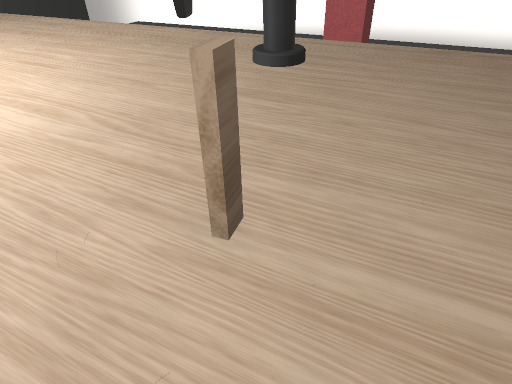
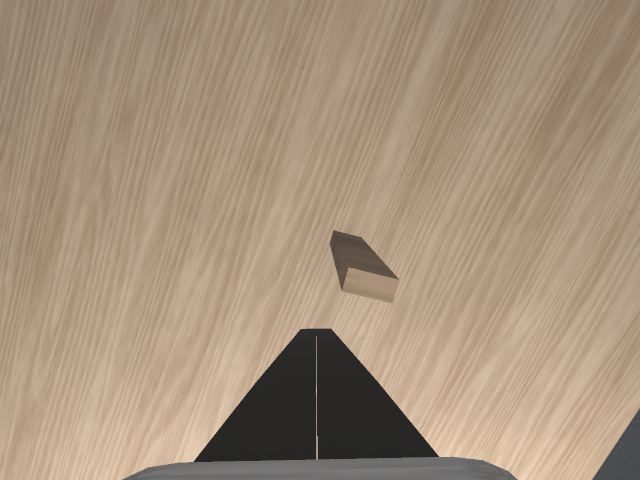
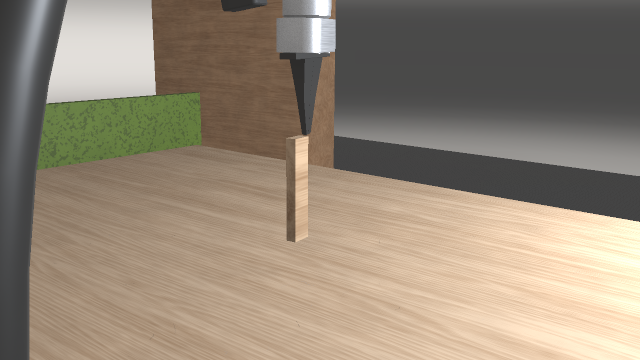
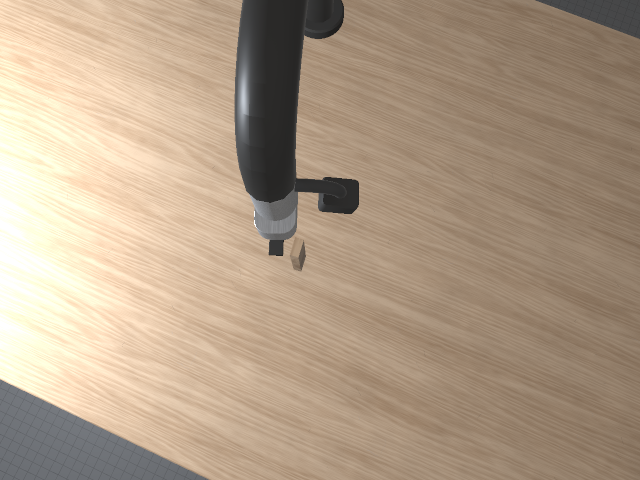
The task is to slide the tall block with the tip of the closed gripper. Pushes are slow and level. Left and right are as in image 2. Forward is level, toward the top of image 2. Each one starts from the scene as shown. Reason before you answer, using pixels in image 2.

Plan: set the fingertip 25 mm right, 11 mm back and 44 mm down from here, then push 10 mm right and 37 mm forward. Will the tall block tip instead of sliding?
Center of mass: (354, 256)
Path: (355, 313) to (372, 254)
The push is 82 mm up, and the edge of the base is 7 mm past the center of mass.
Tipping takes table friction over about 0.1, and most tables have more.
Answer: Yes.

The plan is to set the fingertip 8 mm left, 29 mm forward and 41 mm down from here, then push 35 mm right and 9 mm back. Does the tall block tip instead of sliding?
Center of mass: (354, 256)
Path: (302, 252) to (362, 267)
The push is 86 mm up, and the edge of the base is 13 mm past the center of mass.
Tipping takes table friction over about 0.2, and most tables have more.
Answer: Yes.

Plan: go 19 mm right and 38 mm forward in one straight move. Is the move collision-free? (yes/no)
Path of the gripper's tip: (316, 332) to (358, 253)
Height above the table: 126 mm to 126 mm
Nothing is in the way.
Answer: yes

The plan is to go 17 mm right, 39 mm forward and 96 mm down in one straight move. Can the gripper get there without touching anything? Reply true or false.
Path of the gripper's tip: (316, 332) to (337, 222)
Height above the table: 126 mm to 31 mm
After 33 mm, a finger hits the tall block at (355, 294).
Answer: false

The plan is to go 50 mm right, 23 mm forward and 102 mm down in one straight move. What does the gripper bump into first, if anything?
Path of the gripper's tip: (316, 332) to (378, 241)
Height above the table: 126 mm to 25 mm
After 41 mm, a finger hits the tall block at (384, 301).
Answer: The tall block
